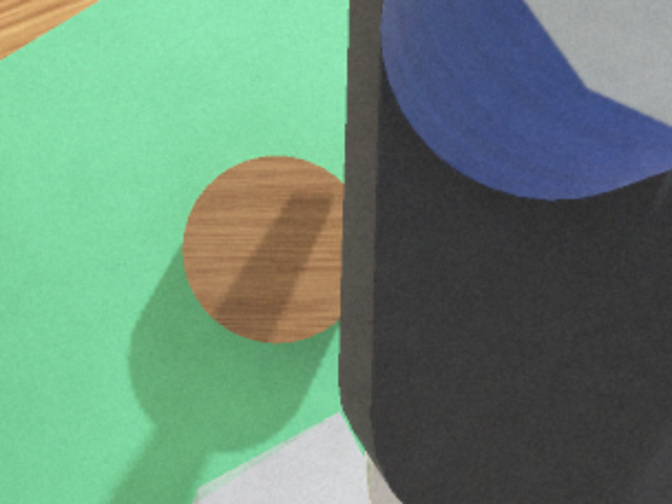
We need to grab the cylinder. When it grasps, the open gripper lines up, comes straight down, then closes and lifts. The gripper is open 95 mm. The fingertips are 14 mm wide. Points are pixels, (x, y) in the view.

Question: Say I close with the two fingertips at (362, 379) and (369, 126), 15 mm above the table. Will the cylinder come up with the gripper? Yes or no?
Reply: No
